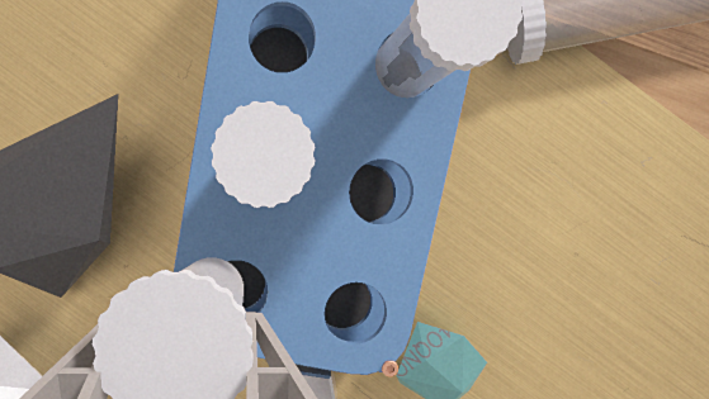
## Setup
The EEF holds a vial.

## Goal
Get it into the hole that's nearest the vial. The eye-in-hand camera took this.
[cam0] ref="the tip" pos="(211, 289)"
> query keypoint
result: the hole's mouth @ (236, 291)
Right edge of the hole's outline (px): (267, 291)
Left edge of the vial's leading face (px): (183, 289)
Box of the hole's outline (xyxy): [204, 260, 267, 322]
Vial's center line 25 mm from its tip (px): (207, 296)
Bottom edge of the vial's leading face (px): (212, 317)
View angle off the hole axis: 7°

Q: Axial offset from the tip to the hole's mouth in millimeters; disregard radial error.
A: Unclear when looking along the axis: about 0 to 24 mm. A look from the side would settle it.
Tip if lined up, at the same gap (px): (235, 297)
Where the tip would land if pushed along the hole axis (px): (214, 283)

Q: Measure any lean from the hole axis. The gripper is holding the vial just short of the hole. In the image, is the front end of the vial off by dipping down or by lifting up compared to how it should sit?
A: down

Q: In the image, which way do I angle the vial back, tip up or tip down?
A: Tip up

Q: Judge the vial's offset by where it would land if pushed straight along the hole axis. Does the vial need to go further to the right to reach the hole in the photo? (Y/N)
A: Y

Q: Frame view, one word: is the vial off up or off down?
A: up

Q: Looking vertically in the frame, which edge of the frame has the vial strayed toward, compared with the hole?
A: The top edge
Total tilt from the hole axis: 2°
